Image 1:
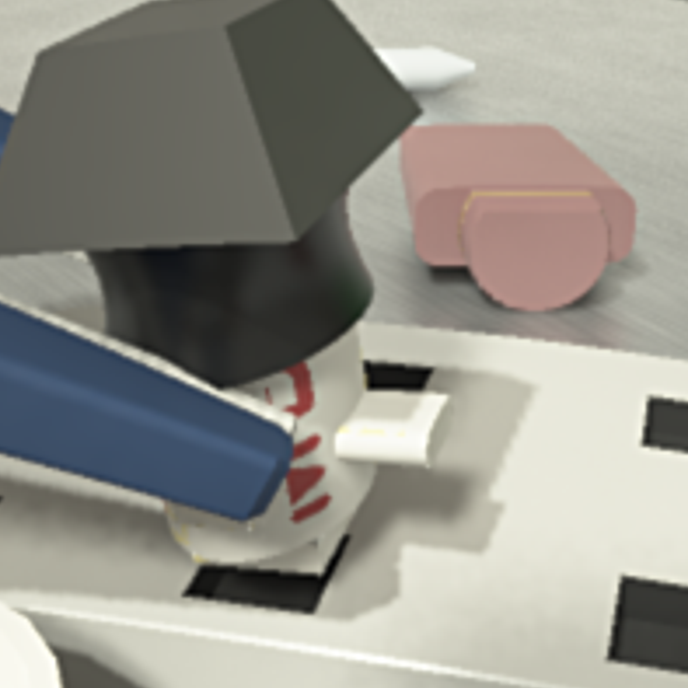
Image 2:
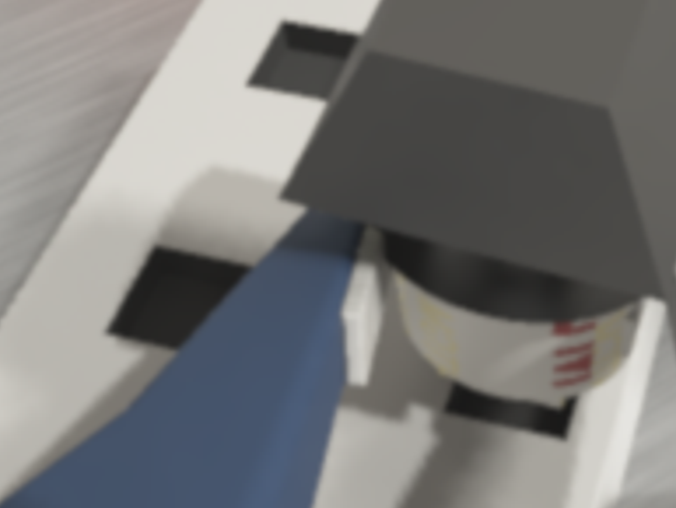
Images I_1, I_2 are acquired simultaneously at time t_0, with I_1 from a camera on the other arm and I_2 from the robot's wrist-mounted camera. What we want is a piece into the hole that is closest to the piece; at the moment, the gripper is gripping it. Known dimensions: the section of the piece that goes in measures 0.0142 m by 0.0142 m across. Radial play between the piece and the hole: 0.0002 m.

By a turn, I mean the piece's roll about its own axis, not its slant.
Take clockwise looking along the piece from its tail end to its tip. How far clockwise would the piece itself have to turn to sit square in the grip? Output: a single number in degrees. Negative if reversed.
-18

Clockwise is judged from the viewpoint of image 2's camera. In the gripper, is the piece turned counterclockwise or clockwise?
Clockwise

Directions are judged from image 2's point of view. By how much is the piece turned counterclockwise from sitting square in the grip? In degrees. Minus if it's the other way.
-18

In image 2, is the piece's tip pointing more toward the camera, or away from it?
Away

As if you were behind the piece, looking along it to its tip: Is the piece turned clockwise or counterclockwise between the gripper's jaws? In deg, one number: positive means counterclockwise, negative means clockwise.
-18
